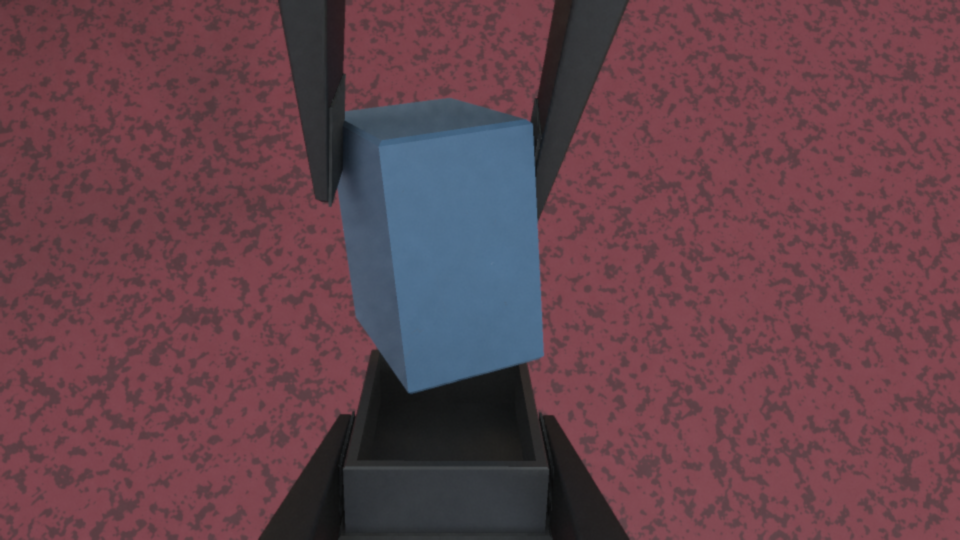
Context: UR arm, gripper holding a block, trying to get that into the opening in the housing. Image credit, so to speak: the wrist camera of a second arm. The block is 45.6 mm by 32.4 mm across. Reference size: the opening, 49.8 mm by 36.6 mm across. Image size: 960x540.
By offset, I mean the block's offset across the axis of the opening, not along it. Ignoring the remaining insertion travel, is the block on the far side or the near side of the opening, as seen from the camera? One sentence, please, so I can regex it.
It is on the far side.

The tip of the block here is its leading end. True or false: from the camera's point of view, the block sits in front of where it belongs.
False

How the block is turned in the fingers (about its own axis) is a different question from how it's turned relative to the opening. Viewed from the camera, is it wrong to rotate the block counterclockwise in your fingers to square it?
Yes

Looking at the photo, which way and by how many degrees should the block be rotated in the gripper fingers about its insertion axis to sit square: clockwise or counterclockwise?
clockwise, 21°

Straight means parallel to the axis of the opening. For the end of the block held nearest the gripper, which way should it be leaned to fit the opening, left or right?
right

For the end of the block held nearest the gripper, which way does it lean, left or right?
left

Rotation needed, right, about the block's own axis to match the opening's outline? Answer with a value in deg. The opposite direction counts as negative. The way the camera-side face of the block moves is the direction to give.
-21

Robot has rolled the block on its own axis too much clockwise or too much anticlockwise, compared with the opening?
anticlockwise

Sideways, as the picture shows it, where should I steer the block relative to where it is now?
Further right

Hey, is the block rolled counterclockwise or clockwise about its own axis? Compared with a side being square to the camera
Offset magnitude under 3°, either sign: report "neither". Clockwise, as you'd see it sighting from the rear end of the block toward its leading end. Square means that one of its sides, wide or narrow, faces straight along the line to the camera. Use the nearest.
counterclockwise

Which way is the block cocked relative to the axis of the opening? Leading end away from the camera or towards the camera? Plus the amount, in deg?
away, 1°
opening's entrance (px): [447, 399]
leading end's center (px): [443, 338]
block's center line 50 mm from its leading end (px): [422, 137]
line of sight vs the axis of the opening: 61°
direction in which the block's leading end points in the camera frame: [0.07, 0.93, 0.35]
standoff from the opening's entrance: 9.9 mm
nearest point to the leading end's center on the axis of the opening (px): [448, 361]
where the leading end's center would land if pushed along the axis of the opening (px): [442, 374]
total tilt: 6°
